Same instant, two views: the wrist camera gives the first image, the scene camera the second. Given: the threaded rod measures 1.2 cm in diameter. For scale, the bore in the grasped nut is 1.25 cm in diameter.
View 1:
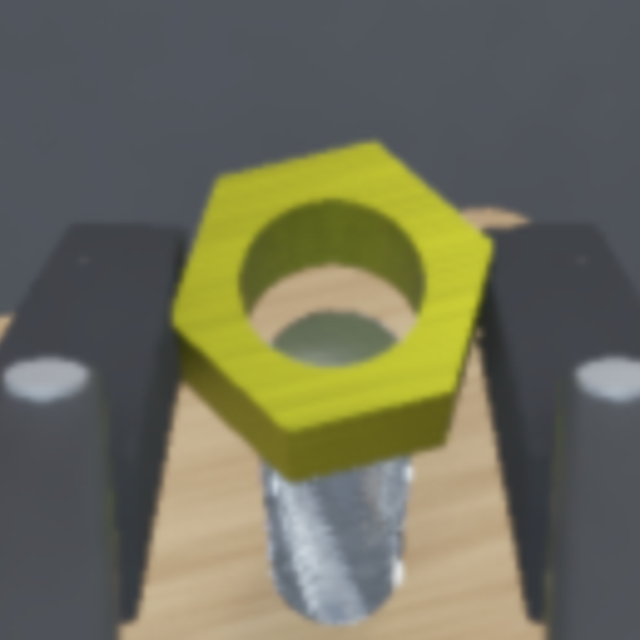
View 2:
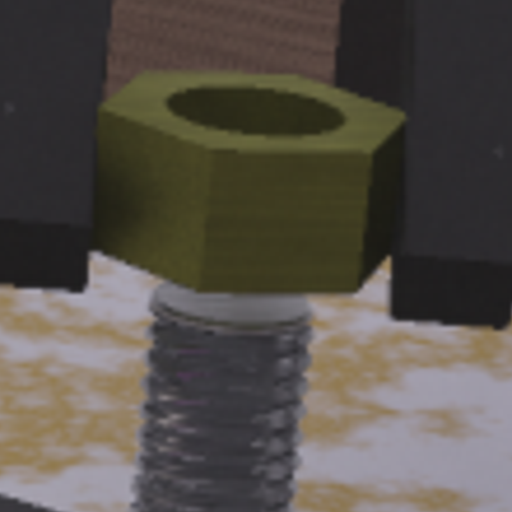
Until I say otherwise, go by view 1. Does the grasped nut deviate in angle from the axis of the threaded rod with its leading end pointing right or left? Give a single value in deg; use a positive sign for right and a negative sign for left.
0
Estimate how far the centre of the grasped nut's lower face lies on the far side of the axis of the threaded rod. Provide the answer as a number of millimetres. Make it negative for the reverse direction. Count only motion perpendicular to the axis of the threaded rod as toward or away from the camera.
1
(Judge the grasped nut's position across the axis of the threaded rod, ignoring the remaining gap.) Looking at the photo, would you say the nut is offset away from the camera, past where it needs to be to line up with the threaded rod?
Yes
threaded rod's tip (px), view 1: x=336, y=379
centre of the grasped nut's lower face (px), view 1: x=332, y=345
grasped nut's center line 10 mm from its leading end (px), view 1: x=332, y=283
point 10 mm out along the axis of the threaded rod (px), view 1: x=336, y=320
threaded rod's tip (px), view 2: x=233, y=298
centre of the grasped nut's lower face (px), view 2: x=241, y=252
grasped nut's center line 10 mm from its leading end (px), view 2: x=255, y=113
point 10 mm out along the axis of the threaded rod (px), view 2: x=246, y=161
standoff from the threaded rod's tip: 4 mm
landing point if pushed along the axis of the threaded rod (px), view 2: x=236, y=303
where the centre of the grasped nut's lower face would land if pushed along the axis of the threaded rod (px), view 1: x=332, y=366
